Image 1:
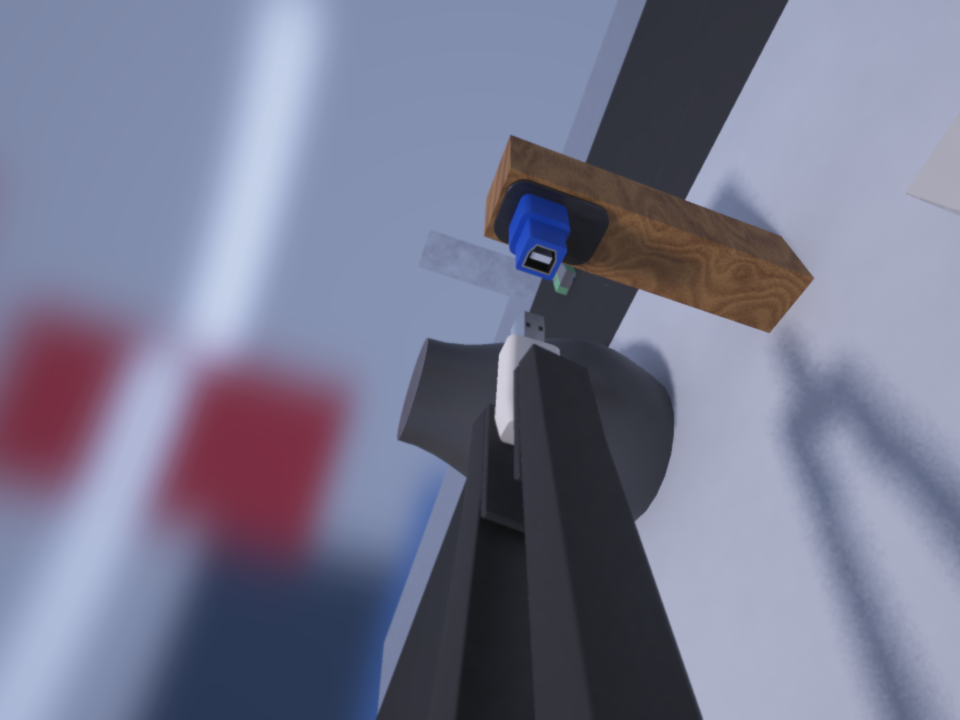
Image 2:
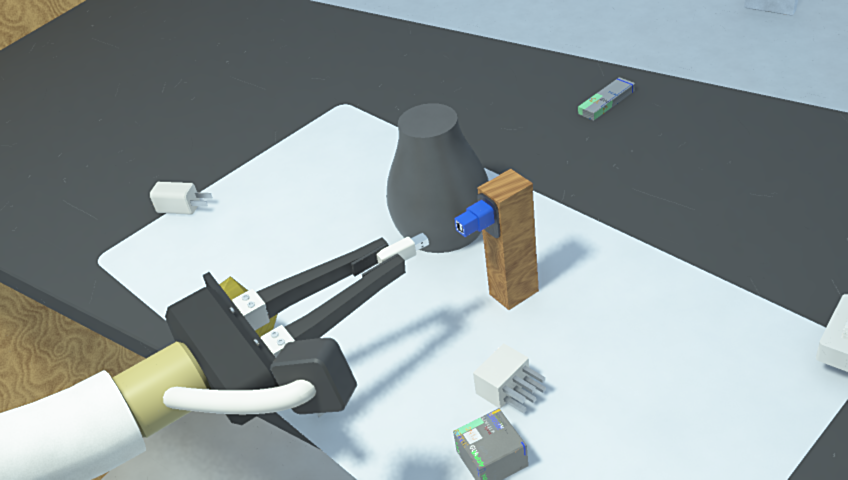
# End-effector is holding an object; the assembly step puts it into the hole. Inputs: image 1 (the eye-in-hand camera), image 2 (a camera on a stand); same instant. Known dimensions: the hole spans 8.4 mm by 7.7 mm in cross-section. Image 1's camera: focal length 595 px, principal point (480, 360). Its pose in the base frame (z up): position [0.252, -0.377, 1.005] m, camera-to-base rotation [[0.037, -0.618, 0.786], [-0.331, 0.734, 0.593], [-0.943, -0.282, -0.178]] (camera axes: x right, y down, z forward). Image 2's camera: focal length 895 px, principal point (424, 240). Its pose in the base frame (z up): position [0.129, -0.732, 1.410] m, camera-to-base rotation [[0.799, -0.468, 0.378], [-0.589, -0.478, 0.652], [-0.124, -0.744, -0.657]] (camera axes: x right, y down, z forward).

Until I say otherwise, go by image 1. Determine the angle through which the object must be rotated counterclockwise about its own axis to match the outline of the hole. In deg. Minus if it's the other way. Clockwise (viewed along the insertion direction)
-1
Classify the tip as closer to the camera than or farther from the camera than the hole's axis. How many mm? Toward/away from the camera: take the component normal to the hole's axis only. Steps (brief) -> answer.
Image 1: tip at (529, 323), hole at (541, 259)
Image 2: tip at (426, 239), hole at (460, 227)
Let g be the gap along the axis, d the offset away from image 1's camera, and s the offset to the right in image 1
s ≈ -4.5 mm
In image 1 it looks 16.8 mm out along the axis: 0.48 g + 0.87 d + 0.02 s = 16.8
In image 2 it looks 26.5 mm out along the axis: 0.91 g + 0.39 d + 0.14 s = 26.5
Solving: g = 28.1 mm, d = 3.9 mm
So: farther, 3.9 mm
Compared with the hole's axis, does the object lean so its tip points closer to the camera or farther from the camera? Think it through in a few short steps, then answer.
If it were straight, the object would be seen about 35° from end-on
It's seen about 39° from end-on
Its tail end leans 39 - 35 = 4° farther from the camera, so its tip points closer to the camera
So: closer
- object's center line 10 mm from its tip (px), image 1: (529, 347)
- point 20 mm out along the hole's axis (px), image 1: (544, 294)
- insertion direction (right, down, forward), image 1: [0.04, -0.62, 0.78]
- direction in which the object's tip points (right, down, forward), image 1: [0.07, -0.68, 0.73]
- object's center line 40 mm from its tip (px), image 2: (380, 261)
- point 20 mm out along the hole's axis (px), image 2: (439, 239)
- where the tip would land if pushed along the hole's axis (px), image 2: (455, 222)
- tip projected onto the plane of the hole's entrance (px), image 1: (527, 271)
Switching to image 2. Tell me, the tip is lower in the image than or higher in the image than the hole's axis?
higher
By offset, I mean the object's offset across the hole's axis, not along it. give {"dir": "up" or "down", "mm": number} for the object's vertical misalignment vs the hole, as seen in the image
{"dir": "up", "mm": 5.5}
